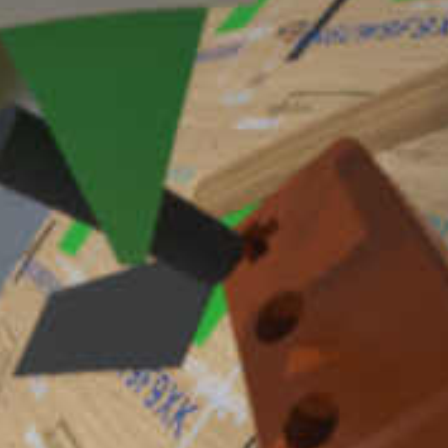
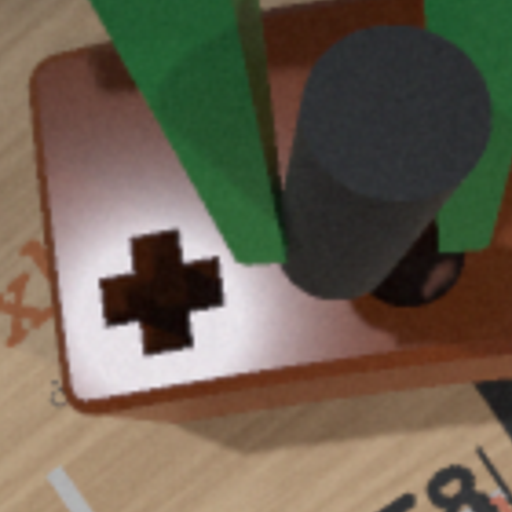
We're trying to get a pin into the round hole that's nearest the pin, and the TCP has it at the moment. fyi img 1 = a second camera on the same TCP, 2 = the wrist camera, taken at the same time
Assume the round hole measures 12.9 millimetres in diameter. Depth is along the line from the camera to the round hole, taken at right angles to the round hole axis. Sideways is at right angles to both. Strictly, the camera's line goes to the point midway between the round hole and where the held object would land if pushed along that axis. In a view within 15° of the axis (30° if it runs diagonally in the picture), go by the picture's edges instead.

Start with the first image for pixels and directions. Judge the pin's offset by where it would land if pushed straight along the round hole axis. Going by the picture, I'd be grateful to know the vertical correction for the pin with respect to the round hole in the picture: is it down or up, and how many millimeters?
Down, 1.7 mm
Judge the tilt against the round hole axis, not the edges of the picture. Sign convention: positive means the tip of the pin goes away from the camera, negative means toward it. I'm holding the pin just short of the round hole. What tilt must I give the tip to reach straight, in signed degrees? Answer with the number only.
-11.2
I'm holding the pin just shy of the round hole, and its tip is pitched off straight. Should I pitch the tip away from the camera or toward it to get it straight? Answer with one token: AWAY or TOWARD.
TOWARD
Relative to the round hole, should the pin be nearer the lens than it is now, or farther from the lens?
Nearer
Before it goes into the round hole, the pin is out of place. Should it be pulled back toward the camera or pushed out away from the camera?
Pulled back
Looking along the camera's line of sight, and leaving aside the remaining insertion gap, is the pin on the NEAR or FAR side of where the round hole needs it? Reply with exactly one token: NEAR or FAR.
FAR
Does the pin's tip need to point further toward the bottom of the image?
Yes
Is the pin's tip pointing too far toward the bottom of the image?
No
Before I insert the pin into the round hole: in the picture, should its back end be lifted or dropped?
Lifted
